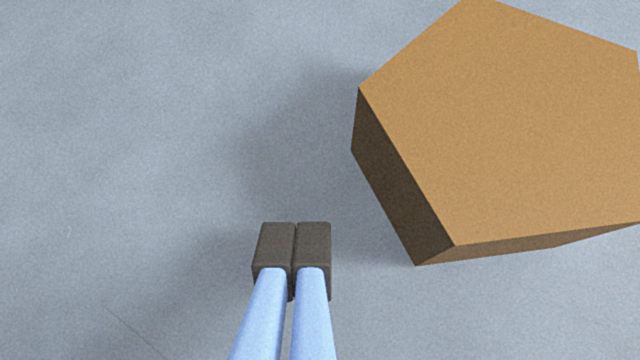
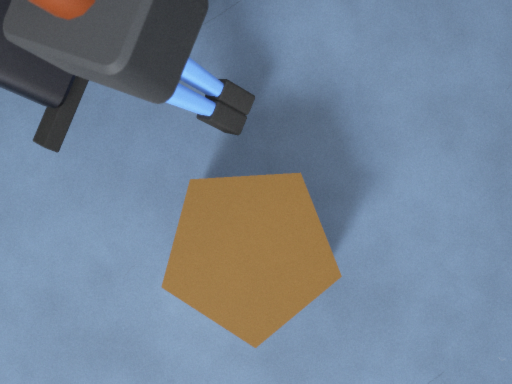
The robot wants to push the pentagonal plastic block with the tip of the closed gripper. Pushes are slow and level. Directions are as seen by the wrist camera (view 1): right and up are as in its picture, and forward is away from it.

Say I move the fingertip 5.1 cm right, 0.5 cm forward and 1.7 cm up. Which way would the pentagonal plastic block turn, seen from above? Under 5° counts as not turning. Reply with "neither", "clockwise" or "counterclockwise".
counterclockwise

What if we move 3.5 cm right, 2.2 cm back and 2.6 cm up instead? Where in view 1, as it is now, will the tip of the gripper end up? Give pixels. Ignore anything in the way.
(432, 151)

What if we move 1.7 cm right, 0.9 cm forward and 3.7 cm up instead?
(348, 126)

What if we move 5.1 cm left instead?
(133, 240)

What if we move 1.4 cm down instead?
(297, 284)

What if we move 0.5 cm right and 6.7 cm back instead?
(302, 331)
